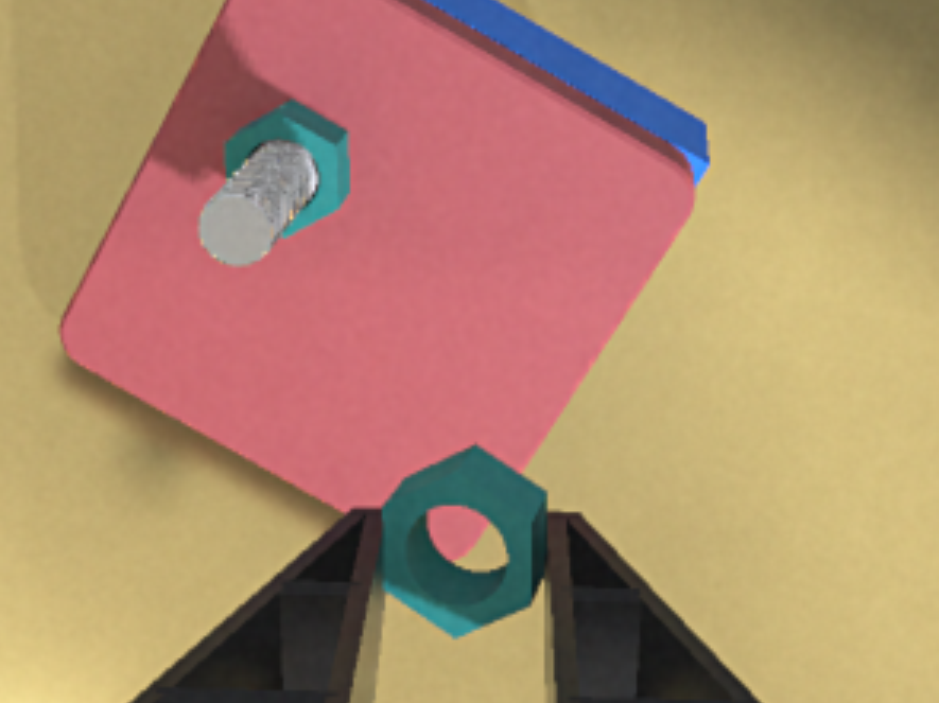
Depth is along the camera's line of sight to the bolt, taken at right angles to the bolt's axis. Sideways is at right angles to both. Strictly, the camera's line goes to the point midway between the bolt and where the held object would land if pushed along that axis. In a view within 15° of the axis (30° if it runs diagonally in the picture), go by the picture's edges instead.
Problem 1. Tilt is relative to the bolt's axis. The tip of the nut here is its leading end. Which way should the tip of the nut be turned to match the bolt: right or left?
Left
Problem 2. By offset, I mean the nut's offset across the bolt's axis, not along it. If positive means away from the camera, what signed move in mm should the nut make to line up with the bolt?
-6 mm
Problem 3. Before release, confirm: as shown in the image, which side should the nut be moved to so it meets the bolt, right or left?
Left
